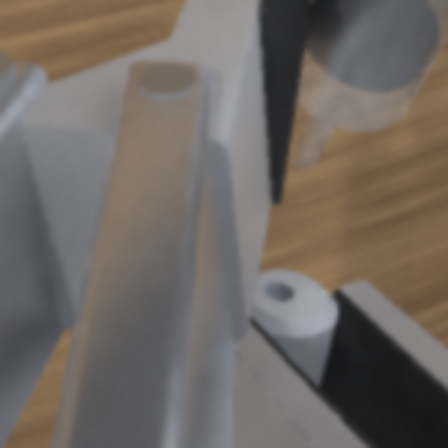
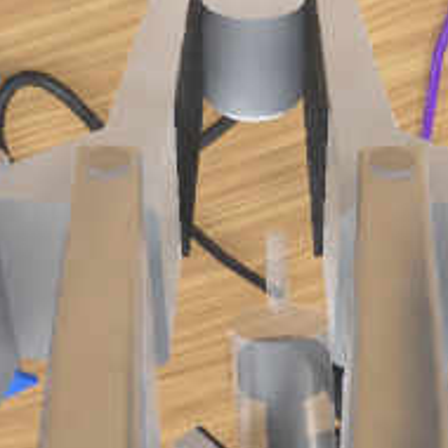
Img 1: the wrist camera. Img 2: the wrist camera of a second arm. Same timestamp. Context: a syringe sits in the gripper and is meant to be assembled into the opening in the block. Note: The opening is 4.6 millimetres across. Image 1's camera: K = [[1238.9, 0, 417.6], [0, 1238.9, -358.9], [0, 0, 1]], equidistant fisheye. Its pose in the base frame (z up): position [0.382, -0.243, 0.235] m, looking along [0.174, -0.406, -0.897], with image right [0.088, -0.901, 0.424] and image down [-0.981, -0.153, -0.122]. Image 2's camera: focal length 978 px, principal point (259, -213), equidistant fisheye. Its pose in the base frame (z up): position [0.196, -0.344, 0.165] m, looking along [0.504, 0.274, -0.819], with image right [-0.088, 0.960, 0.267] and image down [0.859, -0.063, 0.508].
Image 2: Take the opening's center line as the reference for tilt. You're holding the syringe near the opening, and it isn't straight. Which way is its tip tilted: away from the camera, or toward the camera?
away
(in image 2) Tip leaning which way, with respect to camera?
Away from the camera.
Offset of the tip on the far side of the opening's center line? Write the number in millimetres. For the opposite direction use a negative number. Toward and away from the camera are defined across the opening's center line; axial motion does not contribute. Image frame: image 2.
-1.9
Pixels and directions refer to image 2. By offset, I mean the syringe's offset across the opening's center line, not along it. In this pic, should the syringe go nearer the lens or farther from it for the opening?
Farther
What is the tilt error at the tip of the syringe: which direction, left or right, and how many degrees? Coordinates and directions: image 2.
Left, 3°
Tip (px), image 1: (302, 159)
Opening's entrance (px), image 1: (279, 291)
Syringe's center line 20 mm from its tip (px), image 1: (351, 65)
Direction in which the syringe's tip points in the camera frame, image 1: [-0.37, 0.84, 0.39]
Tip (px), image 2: (275, 232)
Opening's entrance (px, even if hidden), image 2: (258, 98)
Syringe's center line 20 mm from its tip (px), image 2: (281, 334)
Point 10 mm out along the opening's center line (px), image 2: (258, 149)
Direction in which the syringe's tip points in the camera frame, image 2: [-0.05, -0.99, 0.11]
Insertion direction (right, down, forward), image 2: [0.00, -0.97, -0.22]
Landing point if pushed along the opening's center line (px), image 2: (276, 104)
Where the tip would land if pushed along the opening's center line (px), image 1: (270, 303)
